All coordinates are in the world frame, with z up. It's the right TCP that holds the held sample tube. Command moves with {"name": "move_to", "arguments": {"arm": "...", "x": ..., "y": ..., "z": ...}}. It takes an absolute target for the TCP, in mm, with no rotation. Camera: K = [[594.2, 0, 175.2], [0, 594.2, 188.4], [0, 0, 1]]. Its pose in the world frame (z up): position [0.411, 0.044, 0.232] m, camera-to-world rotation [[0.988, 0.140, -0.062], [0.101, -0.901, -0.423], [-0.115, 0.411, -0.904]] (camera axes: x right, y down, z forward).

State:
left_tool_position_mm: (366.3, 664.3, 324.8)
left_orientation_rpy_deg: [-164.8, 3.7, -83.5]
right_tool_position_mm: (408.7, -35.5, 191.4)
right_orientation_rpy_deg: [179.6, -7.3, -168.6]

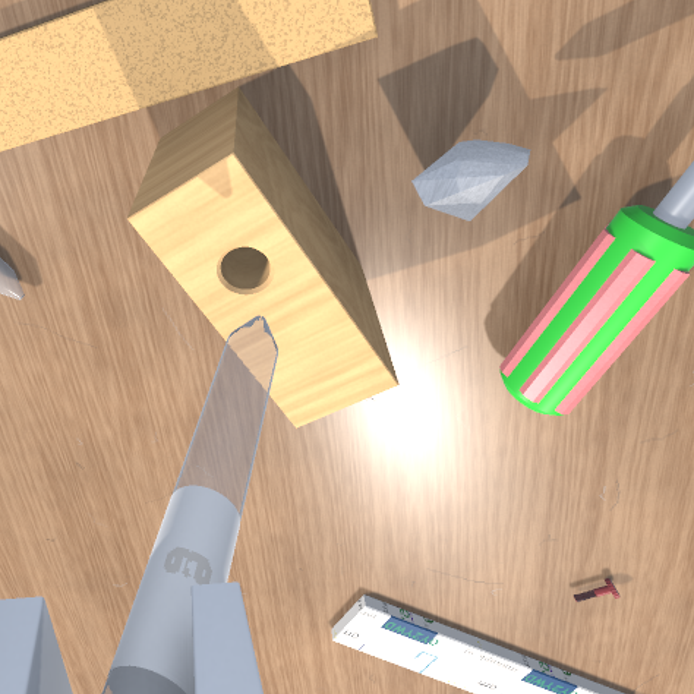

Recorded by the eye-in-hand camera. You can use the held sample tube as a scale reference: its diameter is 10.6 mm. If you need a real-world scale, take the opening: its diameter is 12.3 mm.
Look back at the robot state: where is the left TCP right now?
(366.3, 664.3, 324.8)
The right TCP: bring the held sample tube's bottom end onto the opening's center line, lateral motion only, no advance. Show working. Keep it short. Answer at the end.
Now at (408.7, -35.5, 191.4)
Move by (-3.4, -0.2, 0.0)
x: 408.7 - 3.4 = 405.3
y: -35.5 - 0.2 = -35.7
z: 191.4 + 0.0 = 191.4
Answer: {"name": "move_to", "arguments": {"arm": "right", "x": 405.3, "y": -35.7, "z": 191.4}}
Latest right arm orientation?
[179.6, -7.3, -168.6]
